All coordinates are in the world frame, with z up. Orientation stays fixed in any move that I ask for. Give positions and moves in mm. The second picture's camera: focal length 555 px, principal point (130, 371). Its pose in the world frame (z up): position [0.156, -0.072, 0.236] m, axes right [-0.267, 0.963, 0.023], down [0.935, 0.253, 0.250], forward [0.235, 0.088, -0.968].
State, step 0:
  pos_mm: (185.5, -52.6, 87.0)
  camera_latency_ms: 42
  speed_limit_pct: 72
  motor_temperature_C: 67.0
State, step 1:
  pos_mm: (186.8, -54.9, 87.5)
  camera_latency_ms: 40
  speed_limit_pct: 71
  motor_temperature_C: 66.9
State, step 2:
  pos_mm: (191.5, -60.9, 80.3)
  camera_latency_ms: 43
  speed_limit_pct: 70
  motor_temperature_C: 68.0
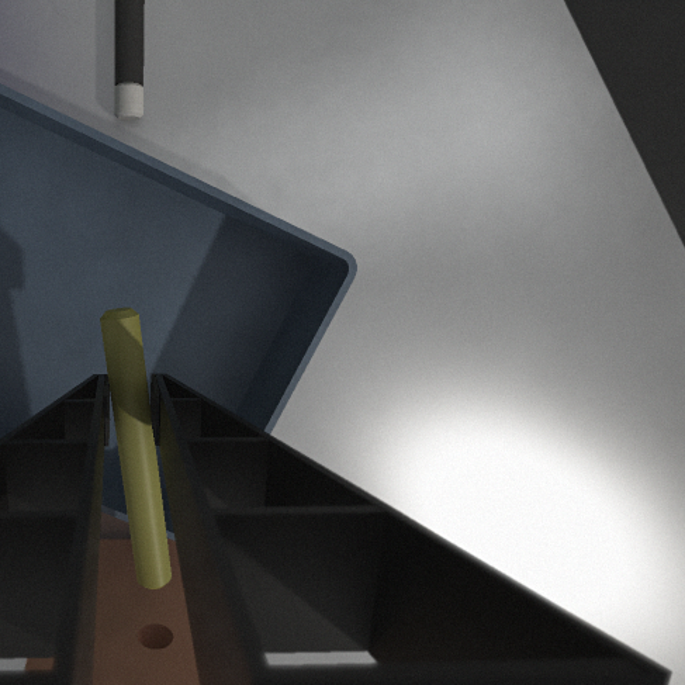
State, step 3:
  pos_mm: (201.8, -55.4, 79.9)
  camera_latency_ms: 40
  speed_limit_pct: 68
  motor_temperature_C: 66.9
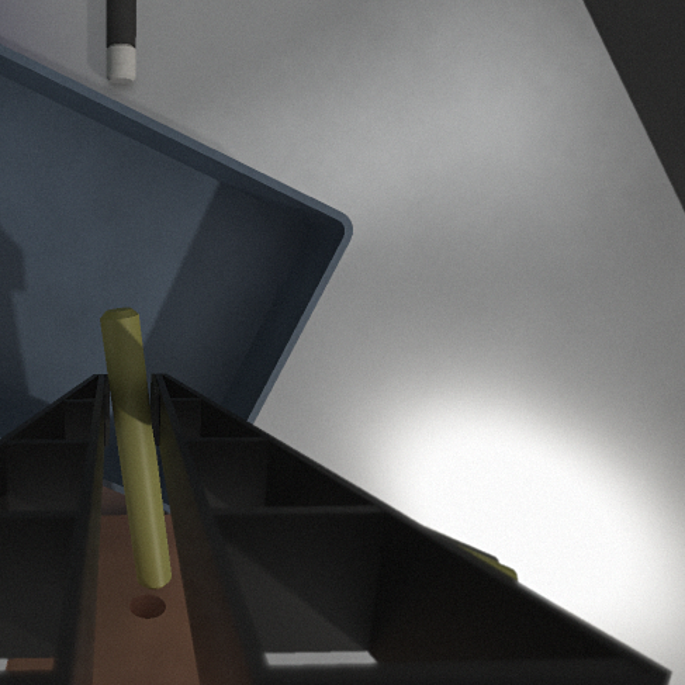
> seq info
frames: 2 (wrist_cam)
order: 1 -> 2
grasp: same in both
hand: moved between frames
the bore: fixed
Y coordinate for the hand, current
-55.4 mm
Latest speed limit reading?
68%
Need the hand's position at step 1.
(186.8, -54.9, 87.5)
